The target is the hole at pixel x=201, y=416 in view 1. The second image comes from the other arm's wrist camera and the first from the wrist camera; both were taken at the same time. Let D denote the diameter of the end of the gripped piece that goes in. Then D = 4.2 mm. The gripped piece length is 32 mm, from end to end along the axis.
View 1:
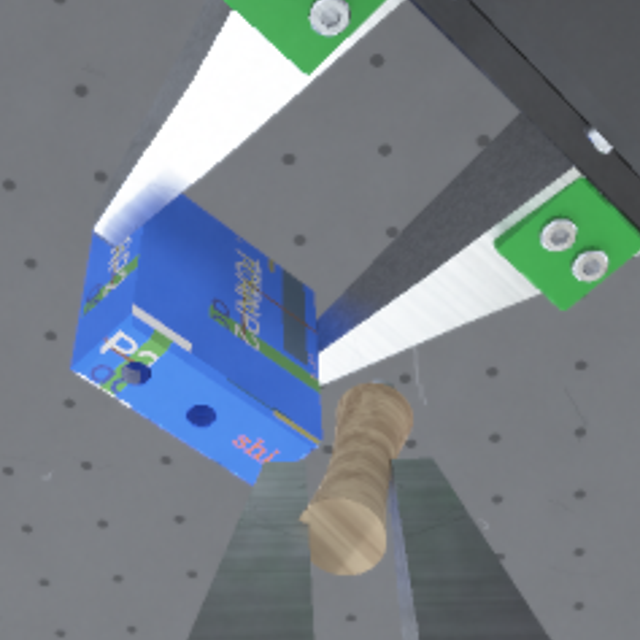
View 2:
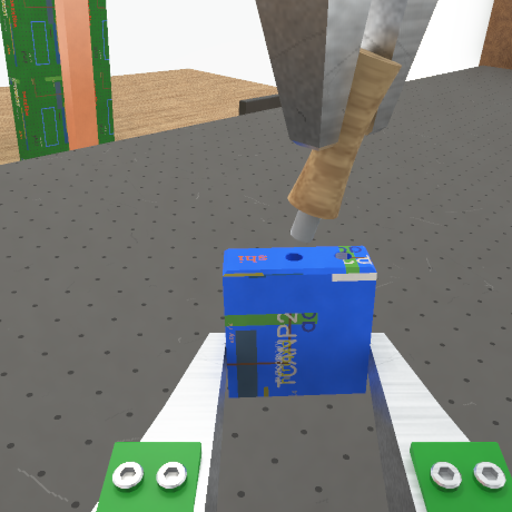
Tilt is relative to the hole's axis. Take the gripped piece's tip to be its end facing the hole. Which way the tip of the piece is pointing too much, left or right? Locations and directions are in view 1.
It points too much to the right.

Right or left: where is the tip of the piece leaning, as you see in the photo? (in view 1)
right

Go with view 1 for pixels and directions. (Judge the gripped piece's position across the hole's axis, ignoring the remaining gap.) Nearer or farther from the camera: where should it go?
farther

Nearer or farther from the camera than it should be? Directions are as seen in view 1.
nearer

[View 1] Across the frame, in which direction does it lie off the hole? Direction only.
right

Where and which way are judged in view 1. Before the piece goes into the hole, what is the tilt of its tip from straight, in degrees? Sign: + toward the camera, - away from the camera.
-15°
